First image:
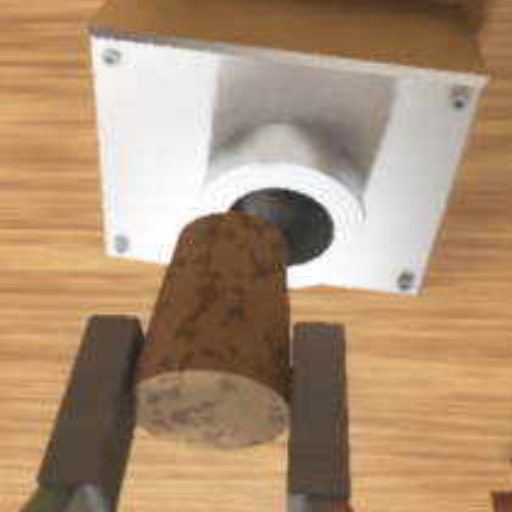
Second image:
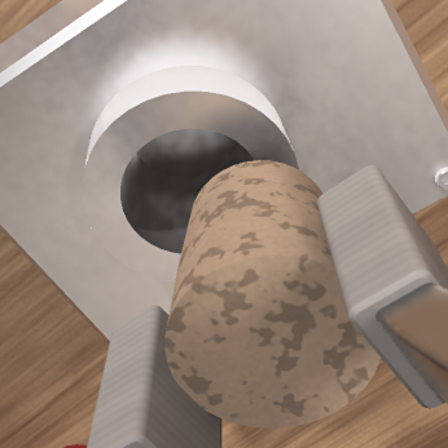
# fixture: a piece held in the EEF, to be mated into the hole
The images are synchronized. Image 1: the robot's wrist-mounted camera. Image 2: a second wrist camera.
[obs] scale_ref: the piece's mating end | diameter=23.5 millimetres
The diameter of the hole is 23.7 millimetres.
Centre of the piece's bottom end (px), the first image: [231, 248]
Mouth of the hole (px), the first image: [278, 229]
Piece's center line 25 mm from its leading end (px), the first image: [213, 381]
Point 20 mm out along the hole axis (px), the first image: [268, 312]
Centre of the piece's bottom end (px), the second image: [259, 224]
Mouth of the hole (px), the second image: [191, 194]
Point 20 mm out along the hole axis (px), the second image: [198, 261]
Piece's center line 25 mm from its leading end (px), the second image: [270, 322]
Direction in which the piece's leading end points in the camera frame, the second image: [0.04, -0.46, 0.89]
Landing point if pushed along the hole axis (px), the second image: [250, 190]
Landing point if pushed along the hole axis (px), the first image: [240, 206]
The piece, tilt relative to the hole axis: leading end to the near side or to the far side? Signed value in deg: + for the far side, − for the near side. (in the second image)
3.0
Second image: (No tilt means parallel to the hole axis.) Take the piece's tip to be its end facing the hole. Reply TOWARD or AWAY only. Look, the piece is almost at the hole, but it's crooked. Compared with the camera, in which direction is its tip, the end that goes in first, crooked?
AWAY
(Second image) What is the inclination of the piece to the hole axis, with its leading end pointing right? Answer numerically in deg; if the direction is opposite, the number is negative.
4.2
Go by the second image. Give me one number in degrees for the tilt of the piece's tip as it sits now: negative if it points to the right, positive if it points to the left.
-4.2°
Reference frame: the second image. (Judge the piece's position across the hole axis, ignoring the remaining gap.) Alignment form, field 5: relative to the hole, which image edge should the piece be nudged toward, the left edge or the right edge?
Left edge
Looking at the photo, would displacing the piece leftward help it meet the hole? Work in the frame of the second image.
Yes
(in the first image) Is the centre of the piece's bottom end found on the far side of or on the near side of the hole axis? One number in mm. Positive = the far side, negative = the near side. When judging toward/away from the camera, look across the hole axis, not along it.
-5
